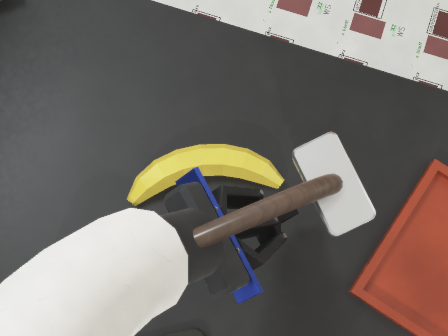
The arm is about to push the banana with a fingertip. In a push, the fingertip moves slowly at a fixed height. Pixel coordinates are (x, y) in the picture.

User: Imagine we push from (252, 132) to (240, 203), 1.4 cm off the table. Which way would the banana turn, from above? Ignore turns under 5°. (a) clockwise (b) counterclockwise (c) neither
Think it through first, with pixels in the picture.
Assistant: In the picture, it goes mostly down.
The center of mass is at (203, 167).
The push's line passes right of the center of mass.
Pushing down, right of the center of mass, turns it clockwise.
Answer: a
